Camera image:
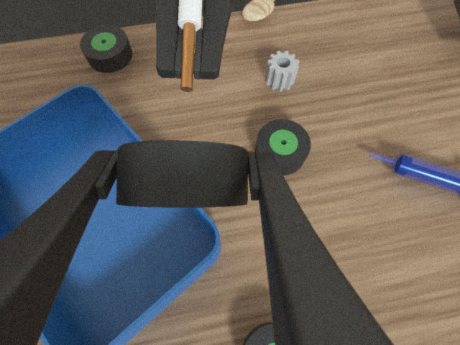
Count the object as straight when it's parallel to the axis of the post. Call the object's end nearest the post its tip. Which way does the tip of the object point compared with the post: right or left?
Left

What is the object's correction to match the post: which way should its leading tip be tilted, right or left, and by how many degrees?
Right, 2 degrees

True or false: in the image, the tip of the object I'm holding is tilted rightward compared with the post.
False

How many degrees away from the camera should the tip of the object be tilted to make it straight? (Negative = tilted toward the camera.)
6°
